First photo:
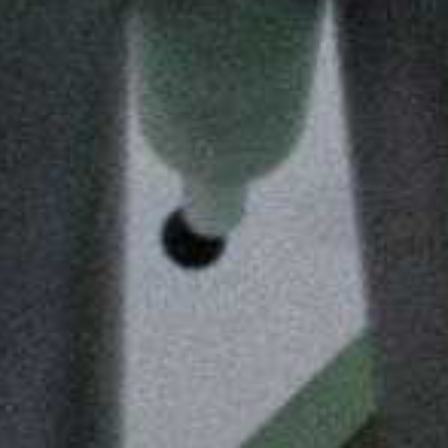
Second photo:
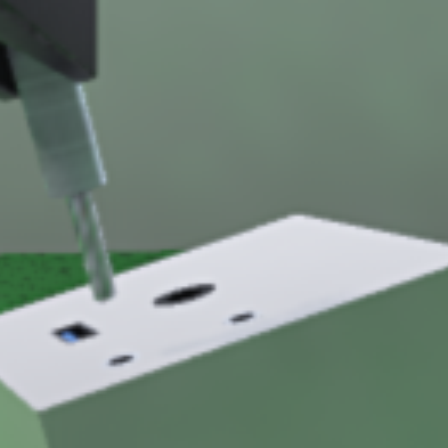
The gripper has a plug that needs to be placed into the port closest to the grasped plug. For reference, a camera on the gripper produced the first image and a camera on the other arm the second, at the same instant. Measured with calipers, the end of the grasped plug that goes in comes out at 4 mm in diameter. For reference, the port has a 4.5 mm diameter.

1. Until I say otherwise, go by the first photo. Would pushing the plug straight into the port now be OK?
Not yet. Move the plug 1 mm left and 1 mm farther from the camera. Then slide it straight in.
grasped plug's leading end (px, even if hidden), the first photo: [214, 207]
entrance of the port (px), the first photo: [193, 237]
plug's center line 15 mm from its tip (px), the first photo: [220, 120]
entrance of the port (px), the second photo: [120, 360]
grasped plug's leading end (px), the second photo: [106, 299]
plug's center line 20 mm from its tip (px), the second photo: [73, 176]
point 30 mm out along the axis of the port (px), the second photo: [72, 181]
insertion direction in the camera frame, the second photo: [0.25, 0.88, 0.40]
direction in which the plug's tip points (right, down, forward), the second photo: [0.25, 0.88, 0.40]
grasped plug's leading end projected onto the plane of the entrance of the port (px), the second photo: [123, 362]
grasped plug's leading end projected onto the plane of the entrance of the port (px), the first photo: [210, 260]
